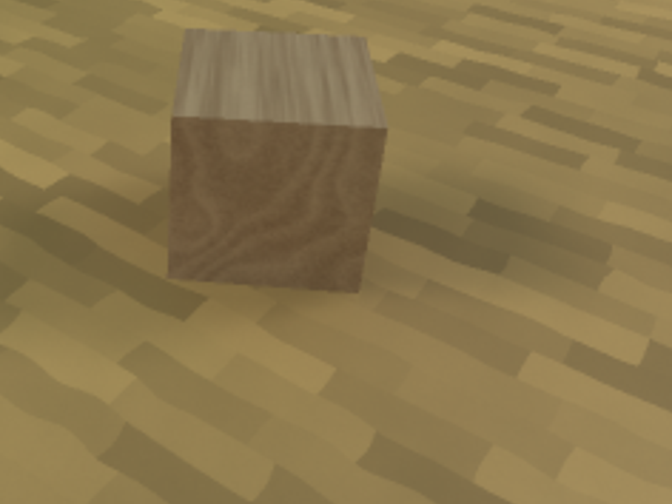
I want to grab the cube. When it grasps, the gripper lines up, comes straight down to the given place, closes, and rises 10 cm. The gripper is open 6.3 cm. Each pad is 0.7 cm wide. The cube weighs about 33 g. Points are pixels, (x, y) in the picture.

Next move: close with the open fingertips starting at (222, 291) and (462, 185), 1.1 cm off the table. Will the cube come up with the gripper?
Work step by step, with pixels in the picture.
Way in: clear.
The fingers overlap it by 2.7 cm from their tips.
They meet a corner or a slope.
That's too steep for friction to hold.
Answer: No
